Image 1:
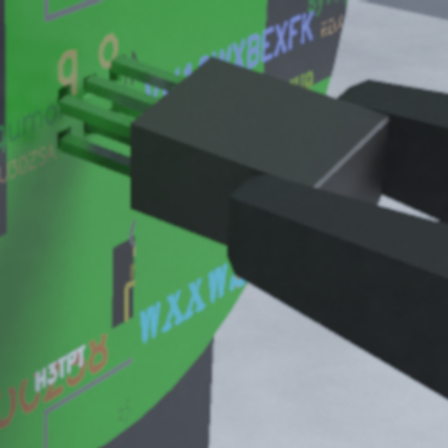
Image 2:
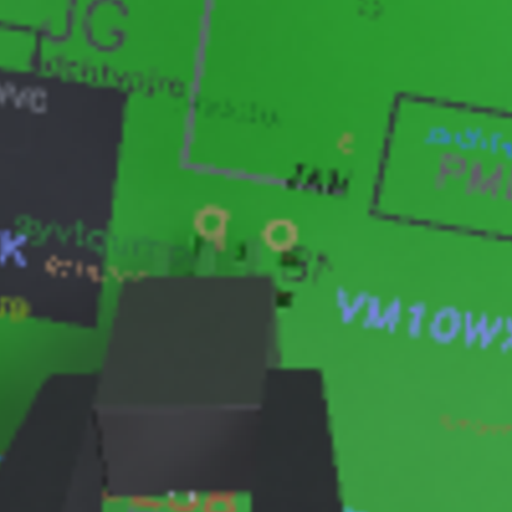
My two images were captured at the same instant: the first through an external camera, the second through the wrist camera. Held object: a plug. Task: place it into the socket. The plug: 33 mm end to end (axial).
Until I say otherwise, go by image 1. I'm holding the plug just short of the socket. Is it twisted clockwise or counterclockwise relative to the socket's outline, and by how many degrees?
Counterclockwise, 13 degrees.
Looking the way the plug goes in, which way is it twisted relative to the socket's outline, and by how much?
Counterclockwise, 13°
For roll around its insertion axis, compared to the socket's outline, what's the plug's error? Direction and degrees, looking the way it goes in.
Counterclockwise 13°
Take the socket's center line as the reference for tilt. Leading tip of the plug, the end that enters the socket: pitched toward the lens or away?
Toward the lens
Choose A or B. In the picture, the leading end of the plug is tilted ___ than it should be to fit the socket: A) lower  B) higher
B
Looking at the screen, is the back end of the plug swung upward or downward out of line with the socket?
downward
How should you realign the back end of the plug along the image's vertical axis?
Tilt it up
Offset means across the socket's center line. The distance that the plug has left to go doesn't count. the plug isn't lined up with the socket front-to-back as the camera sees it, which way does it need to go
back, away from the camera
